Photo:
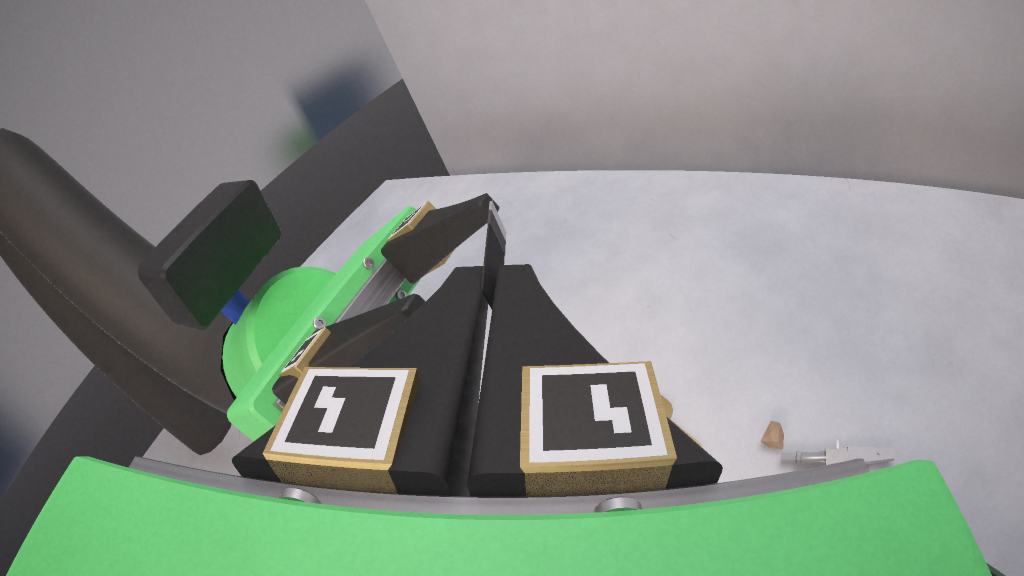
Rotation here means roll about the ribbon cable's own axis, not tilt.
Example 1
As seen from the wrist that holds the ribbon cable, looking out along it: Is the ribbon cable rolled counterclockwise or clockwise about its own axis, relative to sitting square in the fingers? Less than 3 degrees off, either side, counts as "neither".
counterclockwise
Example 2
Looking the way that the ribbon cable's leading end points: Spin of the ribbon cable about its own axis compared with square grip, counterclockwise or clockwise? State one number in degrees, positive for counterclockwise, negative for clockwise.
16
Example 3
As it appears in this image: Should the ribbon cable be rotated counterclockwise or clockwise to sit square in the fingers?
clockwise
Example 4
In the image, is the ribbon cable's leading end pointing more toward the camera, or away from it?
away
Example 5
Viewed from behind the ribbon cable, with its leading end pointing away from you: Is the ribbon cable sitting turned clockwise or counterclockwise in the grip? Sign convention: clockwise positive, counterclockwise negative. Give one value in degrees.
-16
